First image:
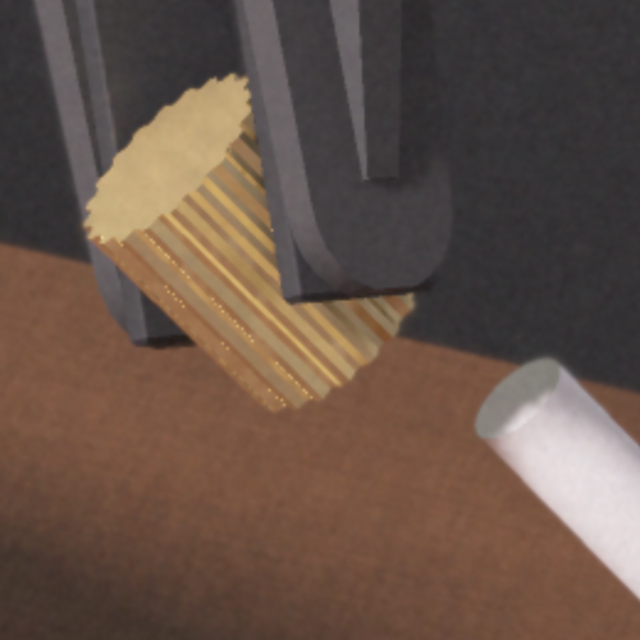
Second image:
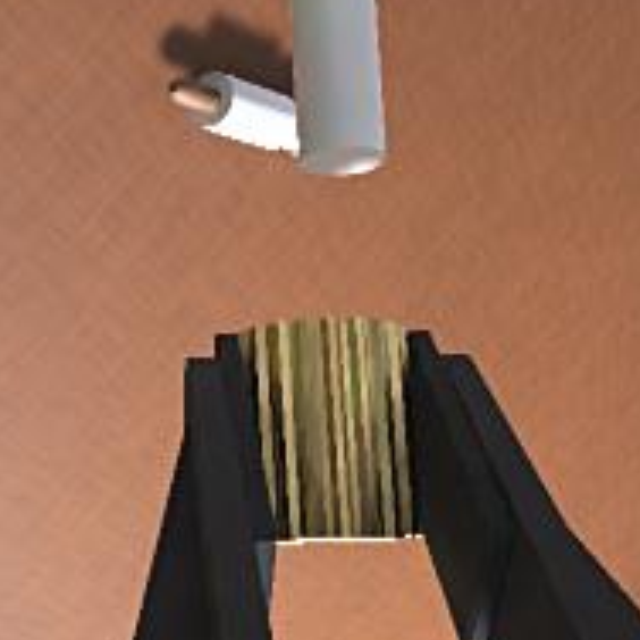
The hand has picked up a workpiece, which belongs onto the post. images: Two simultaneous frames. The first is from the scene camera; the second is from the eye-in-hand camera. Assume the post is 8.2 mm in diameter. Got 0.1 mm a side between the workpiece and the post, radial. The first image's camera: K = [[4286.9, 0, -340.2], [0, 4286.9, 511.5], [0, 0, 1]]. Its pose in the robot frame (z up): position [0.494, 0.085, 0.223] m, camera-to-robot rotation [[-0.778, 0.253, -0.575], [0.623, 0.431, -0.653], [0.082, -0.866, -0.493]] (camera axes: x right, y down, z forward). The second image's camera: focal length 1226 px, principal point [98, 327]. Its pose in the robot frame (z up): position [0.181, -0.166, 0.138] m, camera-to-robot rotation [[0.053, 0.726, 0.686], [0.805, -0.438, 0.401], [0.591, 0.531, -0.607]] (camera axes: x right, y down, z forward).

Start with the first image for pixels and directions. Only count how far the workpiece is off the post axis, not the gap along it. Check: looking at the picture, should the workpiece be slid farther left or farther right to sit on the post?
Farther right
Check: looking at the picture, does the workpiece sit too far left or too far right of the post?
Too far left
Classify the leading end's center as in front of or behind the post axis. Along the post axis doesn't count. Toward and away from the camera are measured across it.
In front
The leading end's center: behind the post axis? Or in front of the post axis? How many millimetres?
In front, 2 mm
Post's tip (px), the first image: [517, 398]
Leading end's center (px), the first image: [338, 327]
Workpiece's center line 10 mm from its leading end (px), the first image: [252, 242]
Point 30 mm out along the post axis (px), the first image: [265, 138]
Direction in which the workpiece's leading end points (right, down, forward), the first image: [0.70, 0.63, 0.35]
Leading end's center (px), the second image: [317, 333]
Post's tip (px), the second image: [342, 161]
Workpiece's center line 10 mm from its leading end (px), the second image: [324, 437]
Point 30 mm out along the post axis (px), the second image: [362, 479]
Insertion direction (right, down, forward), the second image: [-0.02, -0.98, 0.21]
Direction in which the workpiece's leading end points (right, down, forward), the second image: [-0.03, -0.98, 0.19]
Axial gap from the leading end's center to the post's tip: 15 mm
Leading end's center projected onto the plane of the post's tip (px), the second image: [308, 181]
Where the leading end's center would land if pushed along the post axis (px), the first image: [467, 458]
